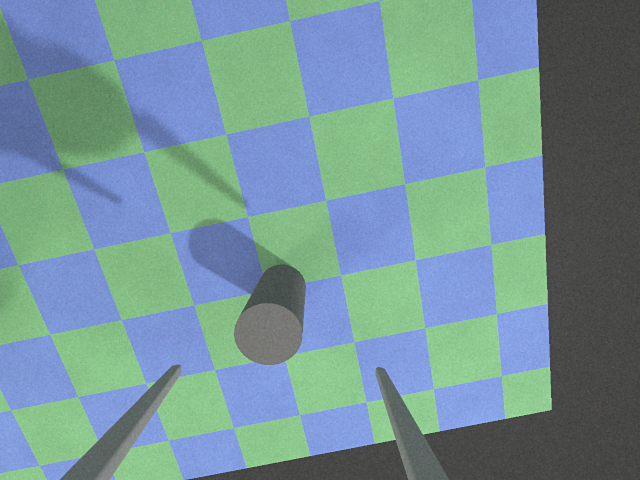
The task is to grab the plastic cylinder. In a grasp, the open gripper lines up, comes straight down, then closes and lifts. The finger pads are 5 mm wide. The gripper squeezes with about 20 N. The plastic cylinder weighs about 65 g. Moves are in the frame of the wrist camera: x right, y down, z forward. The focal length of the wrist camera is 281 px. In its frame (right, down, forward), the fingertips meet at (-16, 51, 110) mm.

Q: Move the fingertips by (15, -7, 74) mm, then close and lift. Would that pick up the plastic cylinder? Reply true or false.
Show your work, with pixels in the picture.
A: Open fingertips: (260, 306) and (376, 308)
Their height above the table: 35 mm
Way in: a finger hits the plastic cylinder at (248, 335).
Answer: false

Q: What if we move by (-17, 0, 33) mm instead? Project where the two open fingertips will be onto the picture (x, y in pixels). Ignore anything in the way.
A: (180, 338) and (329, 340)
